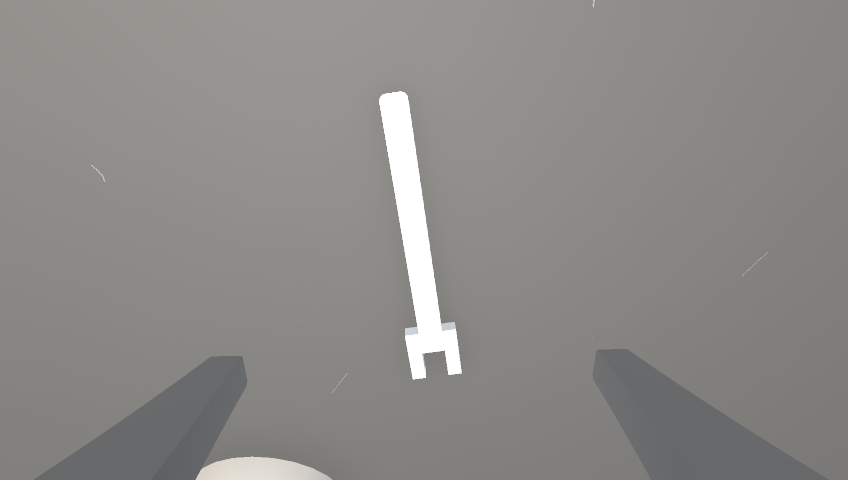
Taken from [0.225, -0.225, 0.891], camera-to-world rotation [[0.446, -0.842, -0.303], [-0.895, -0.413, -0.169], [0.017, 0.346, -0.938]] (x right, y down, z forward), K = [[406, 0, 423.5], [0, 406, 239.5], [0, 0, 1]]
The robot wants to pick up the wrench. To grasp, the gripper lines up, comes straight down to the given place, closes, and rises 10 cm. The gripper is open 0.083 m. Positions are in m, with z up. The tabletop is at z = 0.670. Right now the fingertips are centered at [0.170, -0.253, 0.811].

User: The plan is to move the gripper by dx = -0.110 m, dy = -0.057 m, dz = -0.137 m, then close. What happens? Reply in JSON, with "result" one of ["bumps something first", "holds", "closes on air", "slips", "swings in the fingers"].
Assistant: {"result": "closes on air"}
